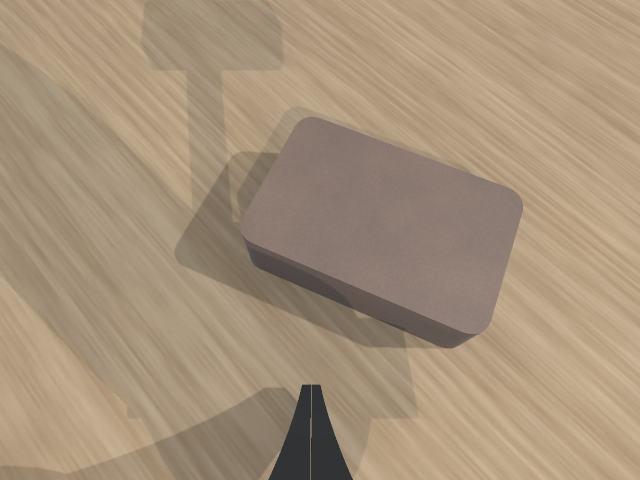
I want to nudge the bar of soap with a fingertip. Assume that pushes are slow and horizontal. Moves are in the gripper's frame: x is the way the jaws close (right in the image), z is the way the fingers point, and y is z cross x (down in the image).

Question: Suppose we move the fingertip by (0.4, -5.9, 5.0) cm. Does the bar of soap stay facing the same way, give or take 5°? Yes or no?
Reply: No

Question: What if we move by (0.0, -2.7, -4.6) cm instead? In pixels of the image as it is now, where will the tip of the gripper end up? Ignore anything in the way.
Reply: (310, 430)
